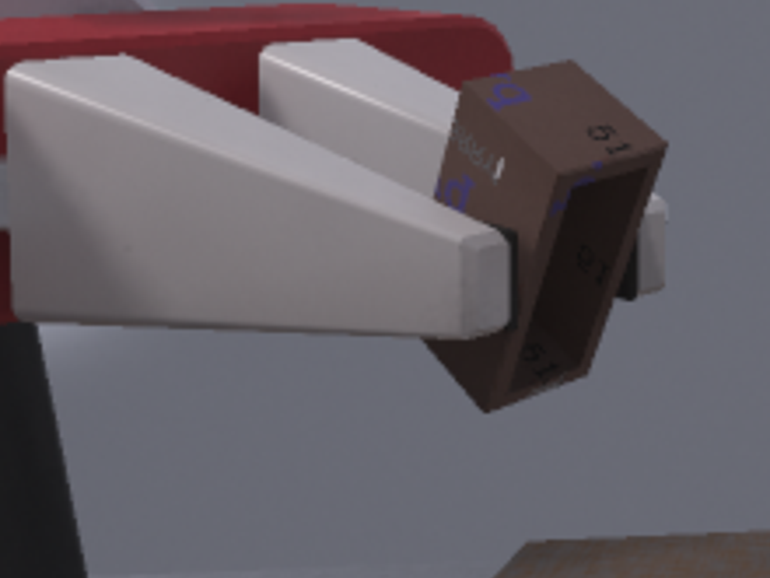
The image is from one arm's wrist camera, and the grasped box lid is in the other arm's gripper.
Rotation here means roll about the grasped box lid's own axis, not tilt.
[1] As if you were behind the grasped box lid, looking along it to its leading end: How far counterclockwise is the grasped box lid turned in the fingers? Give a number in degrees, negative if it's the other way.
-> -6

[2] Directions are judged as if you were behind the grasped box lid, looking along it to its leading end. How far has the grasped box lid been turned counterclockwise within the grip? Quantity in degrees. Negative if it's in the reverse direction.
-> -6
